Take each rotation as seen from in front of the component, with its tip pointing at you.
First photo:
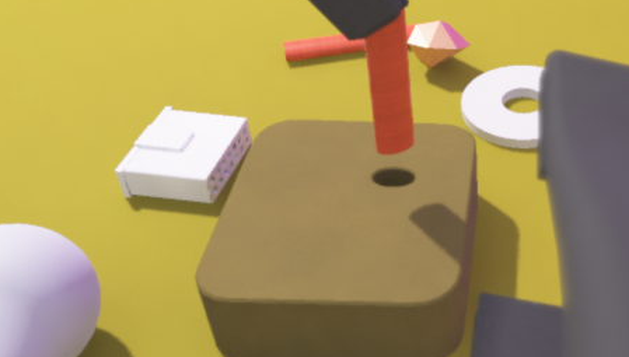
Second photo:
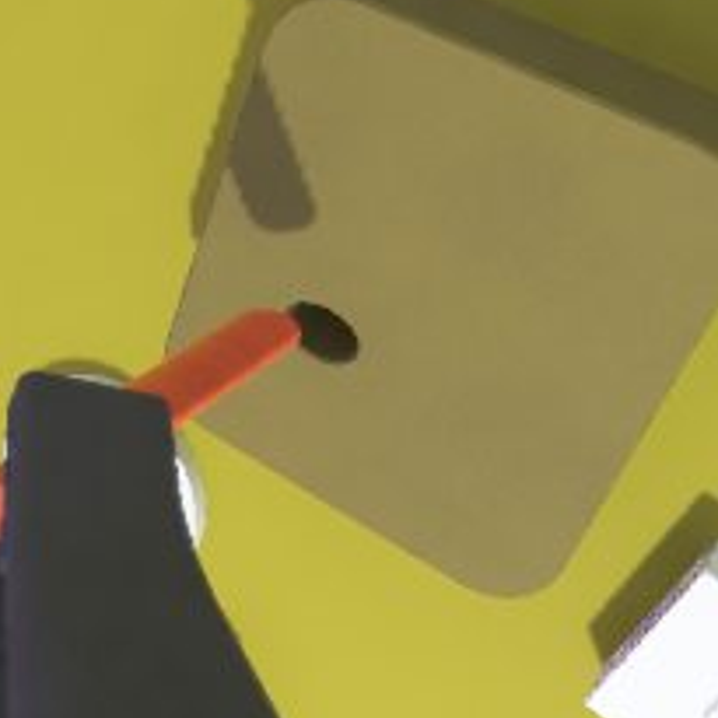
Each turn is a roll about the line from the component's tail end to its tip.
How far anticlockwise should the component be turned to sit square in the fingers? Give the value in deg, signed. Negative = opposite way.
30
